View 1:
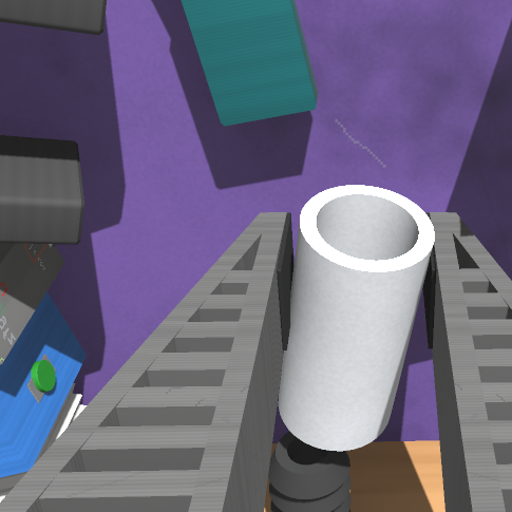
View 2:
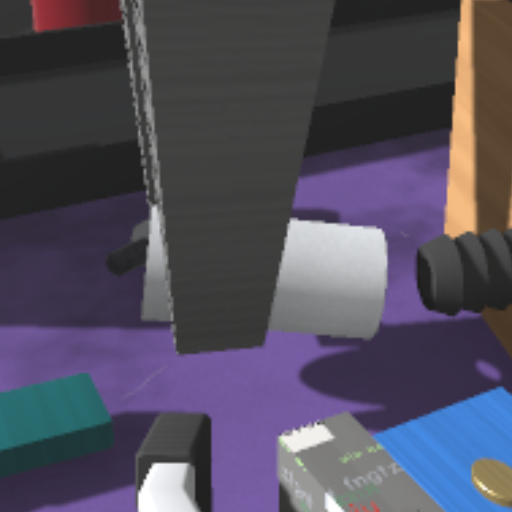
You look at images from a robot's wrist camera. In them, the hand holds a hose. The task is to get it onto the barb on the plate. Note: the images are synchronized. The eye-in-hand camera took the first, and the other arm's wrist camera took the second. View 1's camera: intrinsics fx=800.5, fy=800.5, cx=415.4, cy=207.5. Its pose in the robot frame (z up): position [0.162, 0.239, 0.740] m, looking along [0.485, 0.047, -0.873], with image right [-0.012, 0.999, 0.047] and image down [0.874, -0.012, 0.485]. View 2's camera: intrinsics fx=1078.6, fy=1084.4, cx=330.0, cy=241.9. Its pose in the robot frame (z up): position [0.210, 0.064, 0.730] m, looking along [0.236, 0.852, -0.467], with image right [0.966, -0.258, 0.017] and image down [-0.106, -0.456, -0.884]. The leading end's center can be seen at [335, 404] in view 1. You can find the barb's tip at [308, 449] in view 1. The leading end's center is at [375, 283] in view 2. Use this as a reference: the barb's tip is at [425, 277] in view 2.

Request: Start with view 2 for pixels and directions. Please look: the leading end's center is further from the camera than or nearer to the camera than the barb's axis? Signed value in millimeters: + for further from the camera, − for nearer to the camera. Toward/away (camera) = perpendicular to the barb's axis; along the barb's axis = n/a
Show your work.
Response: View 2: leading end at [375, 283], barb at [425, 277]
View 1: leading end at [335, 404], barb at [308, 449]
Let g be the gap along the axis, d the offset away from view 2's camera, and s the offset downward in view 2
s ≈ 0.0 mm
In view 2 it looks 9.4 mm out along the axis: 0.95 g + 0.31 d = 9.4
In view 1 it looks 5.3 mm across the axis (right is positive): 0.91 d - 0.42 s = 5.3
Solving: g = 8.0 mm, d = 5.8 mm
Answer: 5.8

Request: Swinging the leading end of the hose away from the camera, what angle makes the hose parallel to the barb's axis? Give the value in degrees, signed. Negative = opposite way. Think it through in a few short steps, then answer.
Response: If it were straight, the hose would be seen about 75° from end-on
It's seen about 78° from end-on
Its tail end leans 78 - 75 = 3° further from the camera, so its leading end points nearer to the camera
Answer: 3

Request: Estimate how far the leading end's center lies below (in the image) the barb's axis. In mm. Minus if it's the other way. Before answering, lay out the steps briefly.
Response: Leading end at [375, 283], barb at [425, 277]
Gap along the axis ≈ 8.0 mm
Pushed straight on, it lands at [416, 278]
Its miss has a component of 0.1 px toward the bottom of the picture
Scale that way ≈ 5.41 px/mm
Offset = 0.1 / 5.41 = 0.0 mm
Answer: 0.0
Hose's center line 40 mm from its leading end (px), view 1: [365, 237]
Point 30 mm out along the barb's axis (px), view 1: [300, 317]
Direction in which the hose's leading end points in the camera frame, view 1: [-0.18, 0.78, 0.59]
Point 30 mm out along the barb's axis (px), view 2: [264, 296]
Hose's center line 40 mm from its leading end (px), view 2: [159, 263]
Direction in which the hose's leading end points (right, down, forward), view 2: [0.98, 0.10, 0.16]
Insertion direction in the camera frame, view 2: [0.97, -0.10, 0.22]
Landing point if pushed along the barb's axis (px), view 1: [336, 436]

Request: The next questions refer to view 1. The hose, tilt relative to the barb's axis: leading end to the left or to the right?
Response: Left
